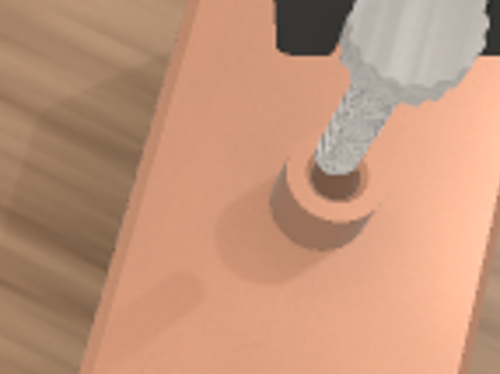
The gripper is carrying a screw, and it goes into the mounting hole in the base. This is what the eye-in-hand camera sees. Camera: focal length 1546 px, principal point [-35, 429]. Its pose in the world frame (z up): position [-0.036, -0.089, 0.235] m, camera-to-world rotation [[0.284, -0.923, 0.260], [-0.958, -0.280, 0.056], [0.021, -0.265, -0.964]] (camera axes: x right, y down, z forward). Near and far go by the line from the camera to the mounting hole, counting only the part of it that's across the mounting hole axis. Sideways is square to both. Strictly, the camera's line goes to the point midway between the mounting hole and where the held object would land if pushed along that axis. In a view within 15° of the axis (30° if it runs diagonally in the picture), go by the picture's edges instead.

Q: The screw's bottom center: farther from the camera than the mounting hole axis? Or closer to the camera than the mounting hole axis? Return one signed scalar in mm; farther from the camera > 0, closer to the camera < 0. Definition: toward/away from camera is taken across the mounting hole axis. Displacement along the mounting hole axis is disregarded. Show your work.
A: Bottom at [337, 154], mounting hole at [337, 174]
Gap along the axis ≈ 10.5 mm
Pushed straight in, it lands at [317, 188]
Its miss has a component of 21.9 px closer to the camera
Scale that way ≈ 6.64 px/mm
Offset = 21.9 / 6.64 = 3.3 mm
Final answer: -3.3

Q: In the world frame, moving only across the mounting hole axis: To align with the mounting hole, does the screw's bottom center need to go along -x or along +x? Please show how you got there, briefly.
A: Move right ≈ 1.3 mm, along [-0.25, -0.97, 0.00]
Move farther from the camera ≈ 3.3 mm, along [0.97, -0.25, 0.00]
x: 1.3 × -0.25 + 3.3 × 0.97 = 2.9 mm
Final answer: +x

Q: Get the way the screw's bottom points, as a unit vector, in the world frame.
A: [0.14, -0.03, -0.99]

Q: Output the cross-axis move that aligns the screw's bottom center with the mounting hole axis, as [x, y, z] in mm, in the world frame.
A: [2.9, -2.1, 0.0]

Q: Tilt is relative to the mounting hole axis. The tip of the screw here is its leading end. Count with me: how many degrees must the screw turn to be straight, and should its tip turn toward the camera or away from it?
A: 8 degrees, toward the camera.

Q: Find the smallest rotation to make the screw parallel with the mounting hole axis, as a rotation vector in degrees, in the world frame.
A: [2, 8, 0]

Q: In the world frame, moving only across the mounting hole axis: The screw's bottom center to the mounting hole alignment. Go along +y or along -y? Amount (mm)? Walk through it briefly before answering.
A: Move right ≈ 1.3 mm, along [-0.25, -0.97, 0.00]
Move farther from the camera ≈ 3.3 mm, along [0.97, -0.25, 0.00]
y: 1.3 × -0.97 + 3.3 × -0.25 = -2.1 mm
Final answer: -y, 2.1 mm

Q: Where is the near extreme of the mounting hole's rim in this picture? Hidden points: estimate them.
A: [326, 193]

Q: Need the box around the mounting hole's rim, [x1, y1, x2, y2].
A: [313, 151, 362, 196]

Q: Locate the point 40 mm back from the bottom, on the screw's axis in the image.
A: [410, 33]

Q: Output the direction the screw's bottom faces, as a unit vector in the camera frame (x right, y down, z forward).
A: [0.05, 0.14, 0.99]

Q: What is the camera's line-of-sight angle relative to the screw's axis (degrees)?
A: 21°
